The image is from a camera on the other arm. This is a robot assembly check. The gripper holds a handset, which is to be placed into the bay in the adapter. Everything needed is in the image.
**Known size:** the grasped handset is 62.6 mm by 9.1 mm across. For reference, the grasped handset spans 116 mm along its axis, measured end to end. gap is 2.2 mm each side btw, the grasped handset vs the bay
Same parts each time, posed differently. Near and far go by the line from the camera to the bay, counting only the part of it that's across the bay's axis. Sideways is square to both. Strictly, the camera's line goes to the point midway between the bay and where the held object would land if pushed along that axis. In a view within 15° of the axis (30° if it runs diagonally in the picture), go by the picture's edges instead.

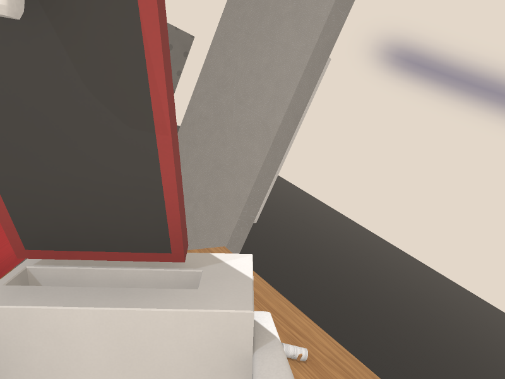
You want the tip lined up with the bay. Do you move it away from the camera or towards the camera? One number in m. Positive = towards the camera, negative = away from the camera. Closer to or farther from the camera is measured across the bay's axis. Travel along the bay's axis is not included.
0.010
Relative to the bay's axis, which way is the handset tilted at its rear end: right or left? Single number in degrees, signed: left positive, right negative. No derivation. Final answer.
8
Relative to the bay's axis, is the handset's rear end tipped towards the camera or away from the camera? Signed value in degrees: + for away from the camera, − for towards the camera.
-19
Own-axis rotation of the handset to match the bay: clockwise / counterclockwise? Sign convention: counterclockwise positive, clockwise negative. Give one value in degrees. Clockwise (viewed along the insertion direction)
0
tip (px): (105, 252)
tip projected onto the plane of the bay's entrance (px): (106, 266)

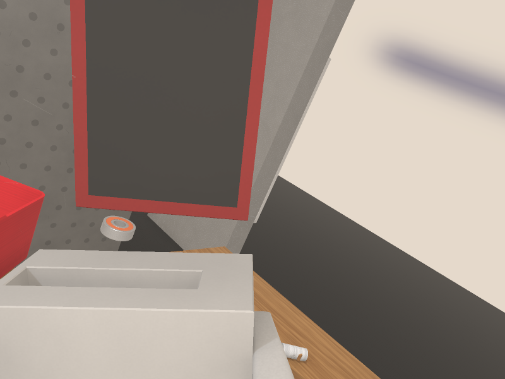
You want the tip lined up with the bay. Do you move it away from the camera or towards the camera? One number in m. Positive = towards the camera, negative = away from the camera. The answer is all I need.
0.004
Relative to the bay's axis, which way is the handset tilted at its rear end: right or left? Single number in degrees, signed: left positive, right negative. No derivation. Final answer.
-4
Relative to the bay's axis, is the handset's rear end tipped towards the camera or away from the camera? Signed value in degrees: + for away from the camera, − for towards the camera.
-3
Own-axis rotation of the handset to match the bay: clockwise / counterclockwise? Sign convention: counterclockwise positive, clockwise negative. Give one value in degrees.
-3
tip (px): (165, 210)
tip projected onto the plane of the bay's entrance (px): (167, 265)

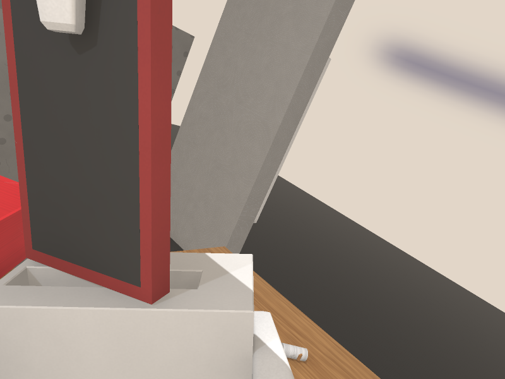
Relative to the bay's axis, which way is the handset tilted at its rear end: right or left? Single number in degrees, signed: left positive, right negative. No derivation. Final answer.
-2
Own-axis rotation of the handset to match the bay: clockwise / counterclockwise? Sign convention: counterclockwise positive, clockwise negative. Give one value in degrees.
27
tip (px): (93, 274)
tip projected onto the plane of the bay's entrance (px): (93, 277)

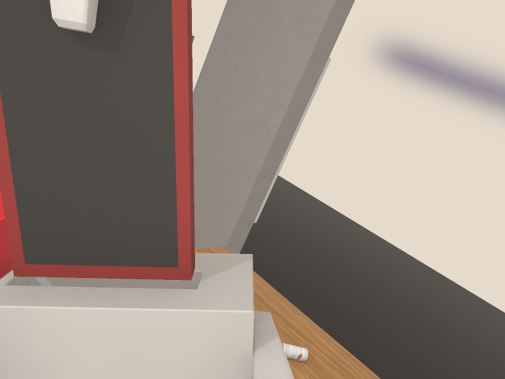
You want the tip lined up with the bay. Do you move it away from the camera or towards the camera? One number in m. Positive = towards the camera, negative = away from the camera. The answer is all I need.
0.000
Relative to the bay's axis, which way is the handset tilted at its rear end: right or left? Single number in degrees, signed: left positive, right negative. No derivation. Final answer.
0
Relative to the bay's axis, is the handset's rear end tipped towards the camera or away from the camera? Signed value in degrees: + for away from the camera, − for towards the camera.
0
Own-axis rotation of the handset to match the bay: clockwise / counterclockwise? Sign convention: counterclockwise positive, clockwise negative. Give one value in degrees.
0
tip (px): (107, 272)
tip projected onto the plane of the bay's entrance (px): (108, 277)

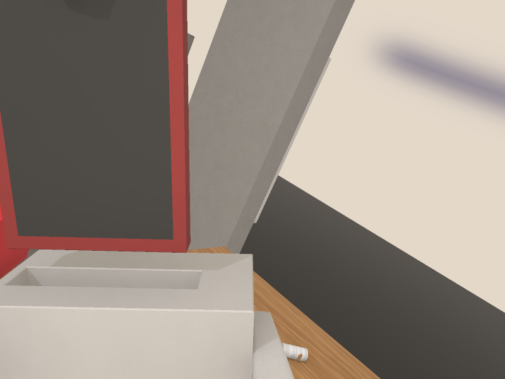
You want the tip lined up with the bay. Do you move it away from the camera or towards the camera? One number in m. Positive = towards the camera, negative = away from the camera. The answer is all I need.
0.002
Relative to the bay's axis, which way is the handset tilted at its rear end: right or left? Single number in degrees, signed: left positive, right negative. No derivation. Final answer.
0
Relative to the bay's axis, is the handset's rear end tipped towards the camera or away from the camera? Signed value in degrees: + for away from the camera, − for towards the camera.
0
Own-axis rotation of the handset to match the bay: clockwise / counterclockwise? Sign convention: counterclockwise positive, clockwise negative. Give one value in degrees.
0
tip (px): (102, 245)
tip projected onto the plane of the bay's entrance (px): (104, 275)

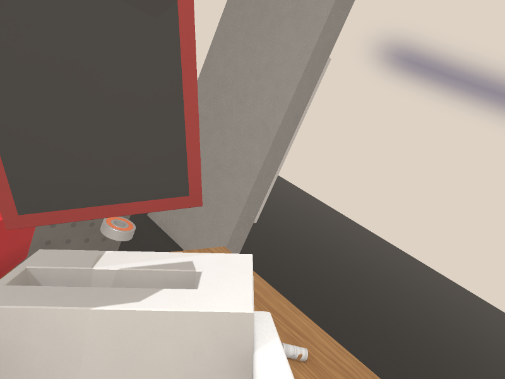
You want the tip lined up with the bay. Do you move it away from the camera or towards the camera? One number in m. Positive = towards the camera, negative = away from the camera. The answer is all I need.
-0.001
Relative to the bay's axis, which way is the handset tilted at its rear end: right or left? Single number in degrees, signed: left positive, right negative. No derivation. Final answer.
5
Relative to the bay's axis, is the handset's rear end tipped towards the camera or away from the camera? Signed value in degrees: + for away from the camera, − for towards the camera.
-11
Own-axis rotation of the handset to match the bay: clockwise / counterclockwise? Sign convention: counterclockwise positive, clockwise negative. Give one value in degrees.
-16
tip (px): (111, 211)
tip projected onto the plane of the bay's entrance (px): (116, 277)

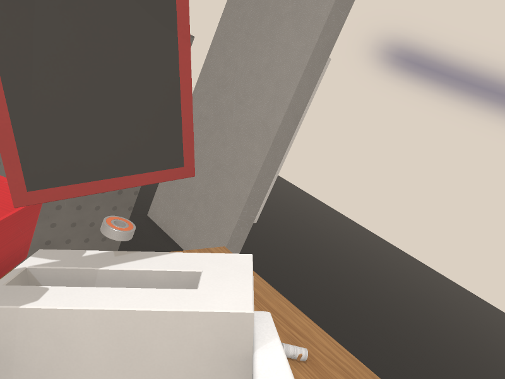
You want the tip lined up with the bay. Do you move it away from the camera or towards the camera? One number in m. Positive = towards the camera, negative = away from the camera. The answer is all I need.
0.010
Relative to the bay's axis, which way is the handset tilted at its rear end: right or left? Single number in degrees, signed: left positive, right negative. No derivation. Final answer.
3
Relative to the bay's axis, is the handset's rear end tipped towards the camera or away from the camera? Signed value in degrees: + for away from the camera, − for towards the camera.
-8
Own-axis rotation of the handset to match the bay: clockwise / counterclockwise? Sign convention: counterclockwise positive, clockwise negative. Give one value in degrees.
-30
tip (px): (112, 186)
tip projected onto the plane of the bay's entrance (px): (117, 264)

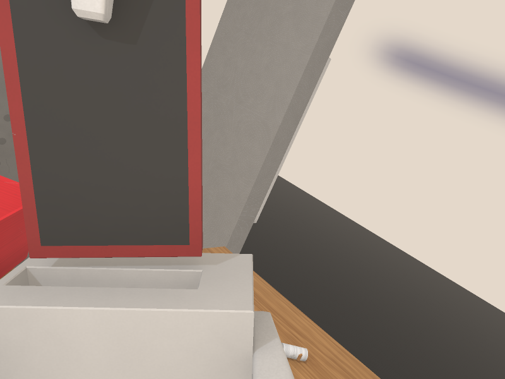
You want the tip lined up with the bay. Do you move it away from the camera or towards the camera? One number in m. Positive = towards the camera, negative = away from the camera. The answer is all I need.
0.007
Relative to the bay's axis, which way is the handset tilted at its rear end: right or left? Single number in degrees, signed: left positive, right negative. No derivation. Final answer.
0
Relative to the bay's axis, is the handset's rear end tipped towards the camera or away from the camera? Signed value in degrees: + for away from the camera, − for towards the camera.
0
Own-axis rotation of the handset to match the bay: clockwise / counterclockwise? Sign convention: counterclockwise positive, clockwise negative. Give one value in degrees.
-4
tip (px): (120, 252)
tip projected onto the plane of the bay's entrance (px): (121, 266)
